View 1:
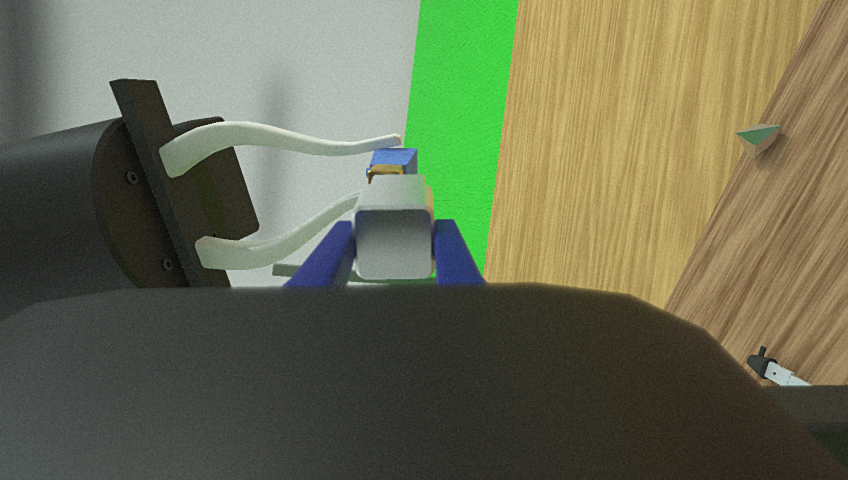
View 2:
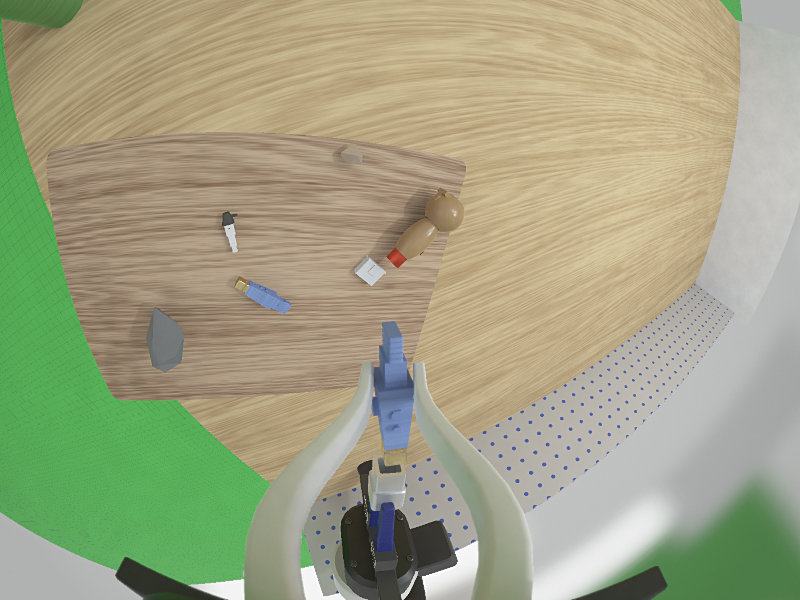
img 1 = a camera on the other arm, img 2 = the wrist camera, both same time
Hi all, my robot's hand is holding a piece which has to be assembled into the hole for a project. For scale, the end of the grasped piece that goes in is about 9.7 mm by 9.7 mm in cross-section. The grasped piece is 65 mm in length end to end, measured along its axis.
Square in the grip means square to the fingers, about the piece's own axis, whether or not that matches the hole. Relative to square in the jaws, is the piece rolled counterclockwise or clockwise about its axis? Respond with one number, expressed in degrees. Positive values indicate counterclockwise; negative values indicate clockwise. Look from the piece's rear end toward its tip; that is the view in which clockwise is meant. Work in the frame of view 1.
12

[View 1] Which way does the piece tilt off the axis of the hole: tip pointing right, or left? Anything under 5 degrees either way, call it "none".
none

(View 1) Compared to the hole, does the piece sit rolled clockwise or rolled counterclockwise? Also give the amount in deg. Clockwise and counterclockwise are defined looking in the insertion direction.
1 degree counterclockwise

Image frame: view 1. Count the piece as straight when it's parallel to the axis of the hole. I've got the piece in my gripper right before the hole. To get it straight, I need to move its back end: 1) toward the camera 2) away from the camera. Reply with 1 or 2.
1
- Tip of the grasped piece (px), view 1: [384, 187]
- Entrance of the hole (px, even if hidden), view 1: [400, 199]
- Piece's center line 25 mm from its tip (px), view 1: [391, 173]
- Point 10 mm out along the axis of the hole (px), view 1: [401, 189]
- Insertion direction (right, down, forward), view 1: [0.00, 0.39, -0.92]
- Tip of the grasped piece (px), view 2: [393, 457]
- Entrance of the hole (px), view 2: [389, 464]
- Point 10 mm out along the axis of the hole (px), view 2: [391, 451]
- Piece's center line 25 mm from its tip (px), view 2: [393, 417]
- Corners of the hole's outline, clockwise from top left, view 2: [377, 457], [397, 456], [402, 472], [380, 473]
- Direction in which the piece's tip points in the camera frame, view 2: [0.00, 0.94, 0.35]
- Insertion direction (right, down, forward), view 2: [-0.10, 0.93, 0.36]
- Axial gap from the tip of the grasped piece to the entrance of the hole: 11.8 mm
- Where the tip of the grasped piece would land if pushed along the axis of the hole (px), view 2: [391, 473]
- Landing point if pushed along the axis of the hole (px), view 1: [380, 199]
